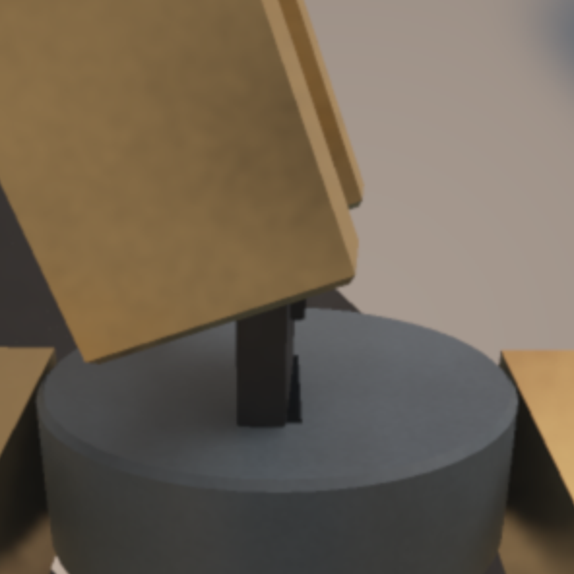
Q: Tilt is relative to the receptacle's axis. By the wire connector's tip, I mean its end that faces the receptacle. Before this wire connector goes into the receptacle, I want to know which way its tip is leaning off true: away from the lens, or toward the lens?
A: Away from the lens
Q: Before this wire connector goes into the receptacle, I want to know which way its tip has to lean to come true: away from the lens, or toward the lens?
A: Toward the lens
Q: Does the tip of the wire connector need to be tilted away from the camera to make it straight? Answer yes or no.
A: no
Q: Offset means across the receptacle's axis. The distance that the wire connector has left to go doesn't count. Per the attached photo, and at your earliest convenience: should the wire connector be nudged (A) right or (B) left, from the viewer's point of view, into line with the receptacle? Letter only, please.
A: A
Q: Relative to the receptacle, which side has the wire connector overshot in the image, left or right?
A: Left
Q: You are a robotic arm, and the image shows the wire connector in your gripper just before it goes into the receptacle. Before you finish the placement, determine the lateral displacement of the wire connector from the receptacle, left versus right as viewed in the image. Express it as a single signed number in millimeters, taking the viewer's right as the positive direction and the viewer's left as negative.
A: -0.9 mm
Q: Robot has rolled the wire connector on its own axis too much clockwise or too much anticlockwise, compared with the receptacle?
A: clockwise
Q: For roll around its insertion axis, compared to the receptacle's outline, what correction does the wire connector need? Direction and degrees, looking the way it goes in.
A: Counterclockwise 3°
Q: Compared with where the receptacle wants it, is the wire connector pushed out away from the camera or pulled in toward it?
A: Pulled in
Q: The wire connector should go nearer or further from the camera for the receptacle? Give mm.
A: Further, 1.7 mm.
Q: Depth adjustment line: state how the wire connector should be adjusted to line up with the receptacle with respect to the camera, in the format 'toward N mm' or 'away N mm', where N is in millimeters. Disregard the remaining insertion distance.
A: away 1.7 mm
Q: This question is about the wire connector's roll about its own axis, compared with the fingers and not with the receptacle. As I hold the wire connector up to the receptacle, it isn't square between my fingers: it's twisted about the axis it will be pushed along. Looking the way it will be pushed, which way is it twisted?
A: Counterclockwise
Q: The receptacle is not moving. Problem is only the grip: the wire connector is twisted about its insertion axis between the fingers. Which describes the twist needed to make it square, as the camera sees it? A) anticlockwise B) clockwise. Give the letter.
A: B
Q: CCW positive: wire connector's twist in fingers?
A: +3°
